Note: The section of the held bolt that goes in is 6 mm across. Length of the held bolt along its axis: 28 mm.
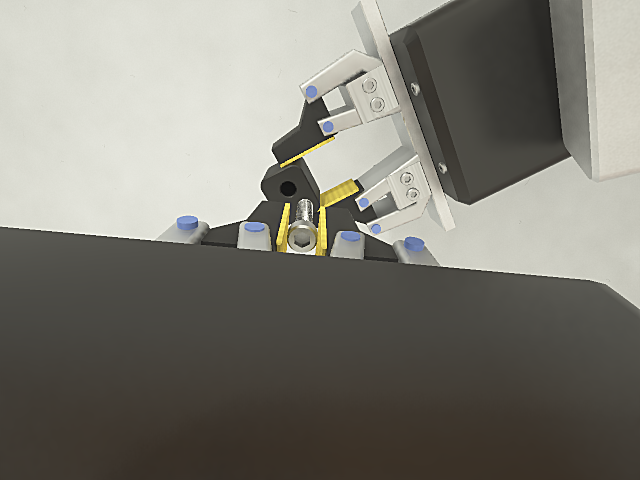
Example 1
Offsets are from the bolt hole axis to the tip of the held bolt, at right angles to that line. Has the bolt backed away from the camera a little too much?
No
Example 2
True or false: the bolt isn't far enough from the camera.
True
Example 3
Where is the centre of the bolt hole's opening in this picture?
(288, 189)
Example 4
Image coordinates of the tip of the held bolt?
(305, 206)
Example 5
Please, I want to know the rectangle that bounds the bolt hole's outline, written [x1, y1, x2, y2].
[280, 181, 295, 196]
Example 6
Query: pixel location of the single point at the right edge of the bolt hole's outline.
(295, 190)
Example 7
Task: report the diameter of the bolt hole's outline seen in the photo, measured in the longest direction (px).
16 px
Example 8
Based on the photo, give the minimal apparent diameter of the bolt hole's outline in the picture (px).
15 px
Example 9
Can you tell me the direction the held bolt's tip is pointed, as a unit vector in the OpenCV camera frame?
[-0.01, -0.45, 0.89]
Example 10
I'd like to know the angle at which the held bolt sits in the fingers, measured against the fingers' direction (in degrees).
0°
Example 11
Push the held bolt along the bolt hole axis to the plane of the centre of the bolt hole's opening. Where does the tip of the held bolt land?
(307, 185)
